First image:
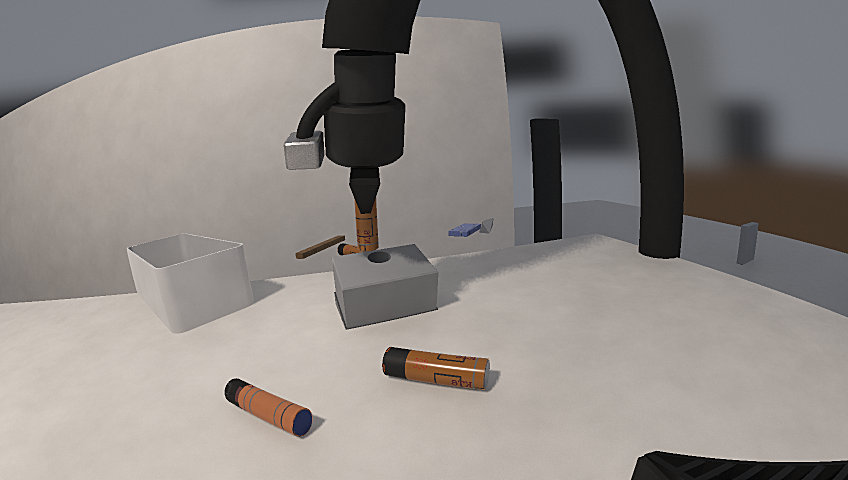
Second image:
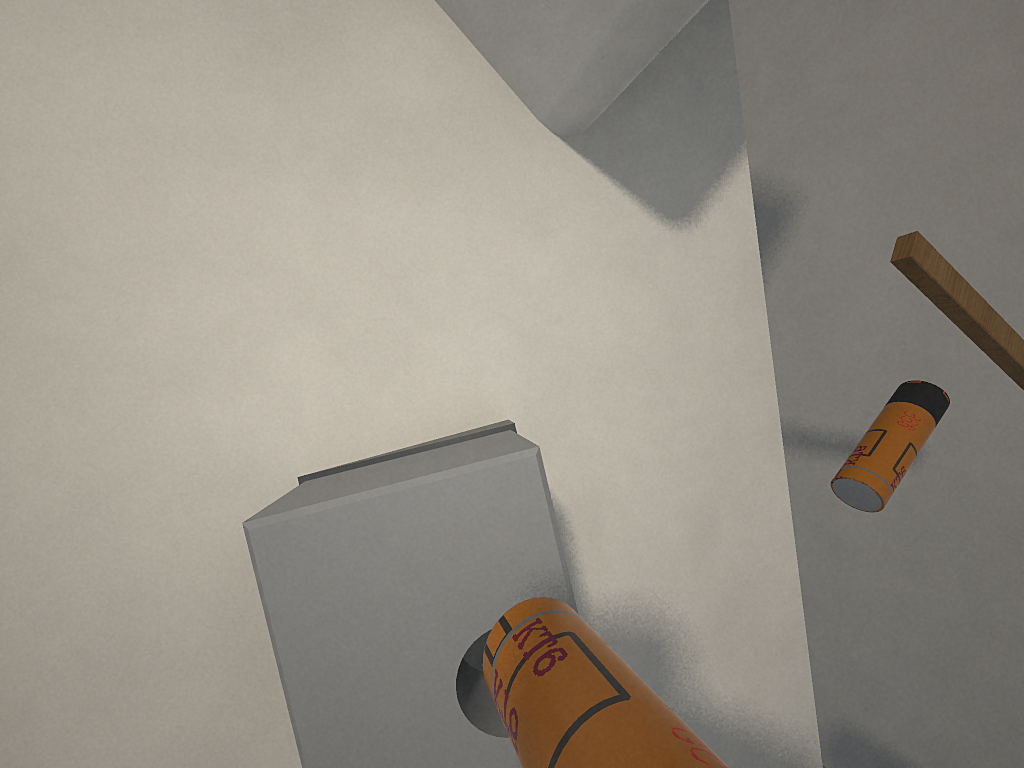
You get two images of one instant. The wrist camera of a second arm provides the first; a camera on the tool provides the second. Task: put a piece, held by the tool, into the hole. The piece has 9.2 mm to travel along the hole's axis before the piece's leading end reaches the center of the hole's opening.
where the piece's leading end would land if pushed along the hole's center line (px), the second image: (527, 628)
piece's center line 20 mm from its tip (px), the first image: (366, 228)
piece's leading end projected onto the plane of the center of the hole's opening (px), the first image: (368, 256)
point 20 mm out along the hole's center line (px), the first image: (378, 239)
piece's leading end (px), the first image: (368, 247)

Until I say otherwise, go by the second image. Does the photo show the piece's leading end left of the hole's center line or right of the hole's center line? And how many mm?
right, 5.9 mm

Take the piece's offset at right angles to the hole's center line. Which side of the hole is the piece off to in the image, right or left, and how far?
Right, 5.9 mm

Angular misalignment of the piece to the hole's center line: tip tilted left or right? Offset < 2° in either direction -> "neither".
left

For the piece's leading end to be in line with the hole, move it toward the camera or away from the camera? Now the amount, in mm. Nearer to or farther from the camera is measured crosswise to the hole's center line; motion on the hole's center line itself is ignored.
away, 9.1 mm

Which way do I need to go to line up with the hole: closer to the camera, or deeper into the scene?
Deeper into the scene.
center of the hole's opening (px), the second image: (512, 680)
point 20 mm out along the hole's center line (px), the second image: (530, 752)
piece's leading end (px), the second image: (536, 652)
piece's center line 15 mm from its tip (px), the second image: (568, 700)
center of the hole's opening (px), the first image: (379, 257)
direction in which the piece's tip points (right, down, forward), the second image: [-0.29, 0.03, 0.96]
